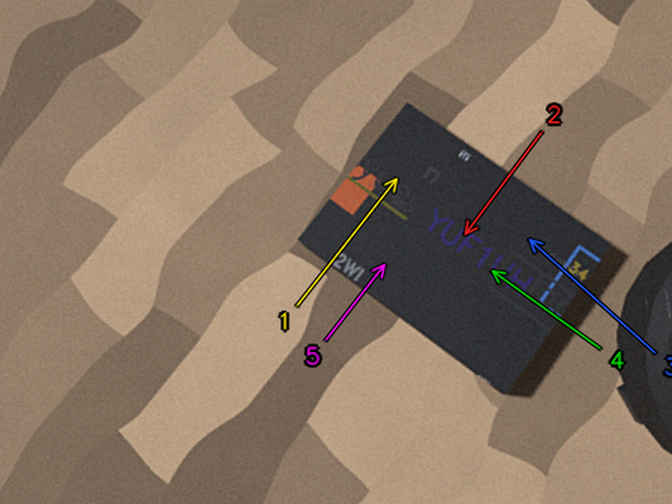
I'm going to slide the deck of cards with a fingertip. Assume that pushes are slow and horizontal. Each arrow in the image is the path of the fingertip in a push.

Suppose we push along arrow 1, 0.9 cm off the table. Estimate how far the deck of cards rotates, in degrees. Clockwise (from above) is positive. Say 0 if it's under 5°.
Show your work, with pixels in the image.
The push goes from [297, 305] to [396, 179].
In the image, it goes mostly up.
The center of mass is at [454, 246].
The push's line passes left of the center of mass.
Pushing up, left of the center of mass, turns it clockwise.
Answer: 42
